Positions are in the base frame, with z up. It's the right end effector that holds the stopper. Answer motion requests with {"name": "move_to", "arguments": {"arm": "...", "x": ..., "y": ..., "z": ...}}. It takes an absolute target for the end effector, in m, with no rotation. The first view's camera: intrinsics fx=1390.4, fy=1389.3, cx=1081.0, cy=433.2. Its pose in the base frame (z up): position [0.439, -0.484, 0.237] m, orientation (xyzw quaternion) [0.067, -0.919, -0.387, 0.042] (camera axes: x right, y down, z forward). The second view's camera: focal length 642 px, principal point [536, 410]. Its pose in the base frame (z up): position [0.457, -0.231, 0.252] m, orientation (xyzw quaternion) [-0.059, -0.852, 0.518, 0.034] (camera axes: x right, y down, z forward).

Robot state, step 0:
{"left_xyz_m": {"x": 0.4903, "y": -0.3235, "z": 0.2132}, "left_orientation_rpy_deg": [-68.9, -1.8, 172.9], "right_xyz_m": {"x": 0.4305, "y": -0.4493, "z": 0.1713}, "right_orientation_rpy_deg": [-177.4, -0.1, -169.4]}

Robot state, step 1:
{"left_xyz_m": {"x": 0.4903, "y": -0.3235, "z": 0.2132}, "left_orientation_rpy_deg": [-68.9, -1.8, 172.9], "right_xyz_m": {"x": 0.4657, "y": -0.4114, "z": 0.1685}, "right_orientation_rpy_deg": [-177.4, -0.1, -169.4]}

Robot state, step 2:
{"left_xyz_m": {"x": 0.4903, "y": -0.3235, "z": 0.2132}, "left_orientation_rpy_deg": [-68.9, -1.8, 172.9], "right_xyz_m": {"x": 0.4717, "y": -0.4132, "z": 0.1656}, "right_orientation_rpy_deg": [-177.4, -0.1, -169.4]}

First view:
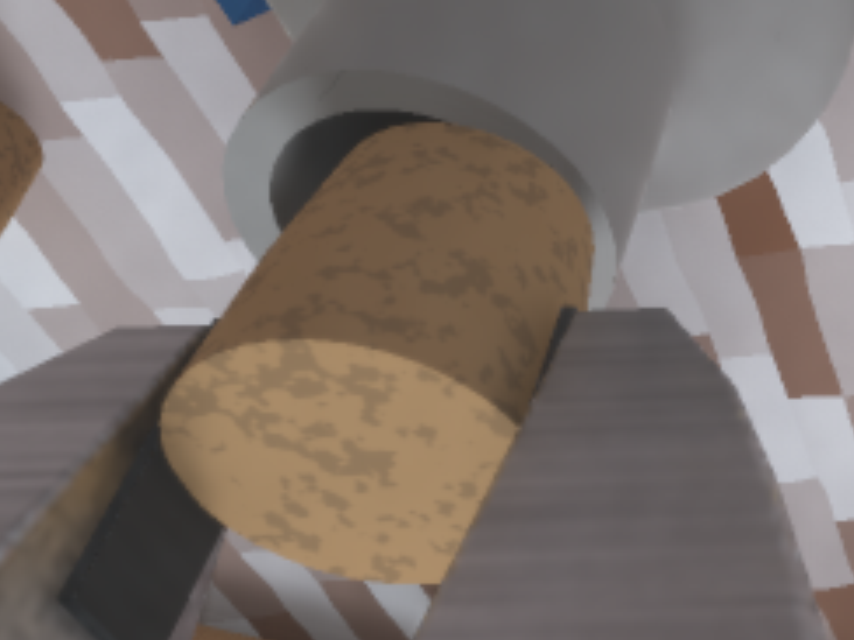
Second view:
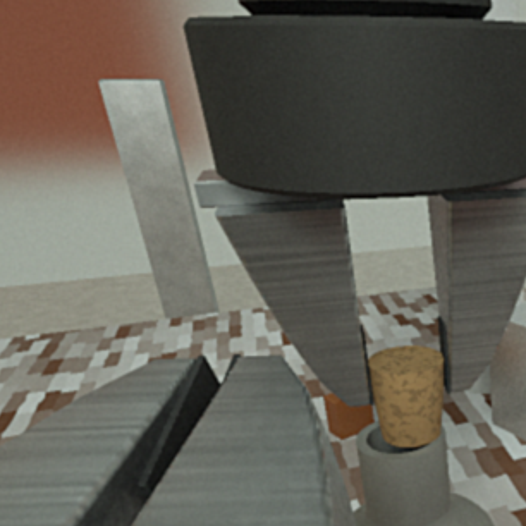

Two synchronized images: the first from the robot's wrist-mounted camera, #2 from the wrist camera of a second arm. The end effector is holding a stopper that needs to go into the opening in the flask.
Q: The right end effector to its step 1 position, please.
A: {"name": "move_to", "arguments": {"arm": "right", "x": 0.4657, "y": -0.4114, "z": 0.1685}}

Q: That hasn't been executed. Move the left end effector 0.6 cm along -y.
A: {"name": "move_to", "arguments": {"arm": "left", "x": 0.4903, "y": -0.3295, "z": 0.2132}}

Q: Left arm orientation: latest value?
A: [-68.9, -1.8, 172.9]

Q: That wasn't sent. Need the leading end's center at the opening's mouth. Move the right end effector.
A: {"name": "move_to", "arguments": {"arm": "right", "x": 0.4750, "y": -0.4120, "z": 0.1653}}
